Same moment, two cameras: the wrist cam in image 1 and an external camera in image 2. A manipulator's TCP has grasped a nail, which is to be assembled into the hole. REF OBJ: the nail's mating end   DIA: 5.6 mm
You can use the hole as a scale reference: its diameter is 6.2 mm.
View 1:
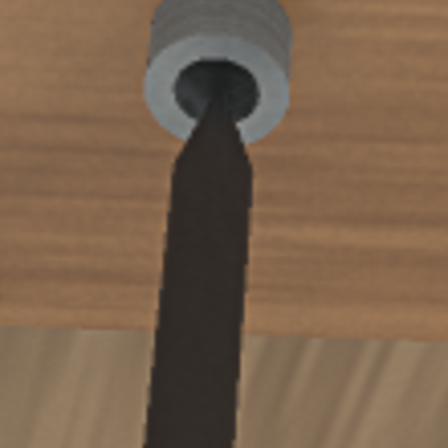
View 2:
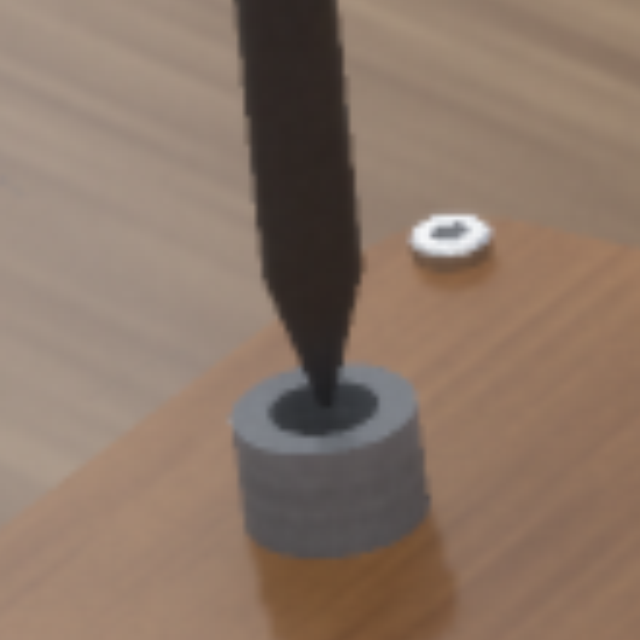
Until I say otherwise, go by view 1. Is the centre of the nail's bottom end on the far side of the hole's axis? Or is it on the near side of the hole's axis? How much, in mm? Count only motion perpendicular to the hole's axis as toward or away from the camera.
0 mm

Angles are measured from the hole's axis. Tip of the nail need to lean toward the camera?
No
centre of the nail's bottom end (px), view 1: [220, 93]
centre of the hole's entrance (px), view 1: [216, 92]
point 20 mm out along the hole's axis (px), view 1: [198, 285]
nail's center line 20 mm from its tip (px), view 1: [202, 293]
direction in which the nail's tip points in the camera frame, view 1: [0.00, -0.75, 0.66]
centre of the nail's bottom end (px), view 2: [325, 403]
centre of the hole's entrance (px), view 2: [323, 408]
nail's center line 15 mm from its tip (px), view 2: [302, 165]
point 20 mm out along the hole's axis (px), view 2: [283, 87]
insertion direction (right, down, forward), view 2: [0.11, 0.92, 0.37]
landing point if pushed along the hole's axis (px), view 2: [326, 406]
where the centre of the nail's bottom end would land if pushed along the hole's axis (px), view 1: [220, 92]
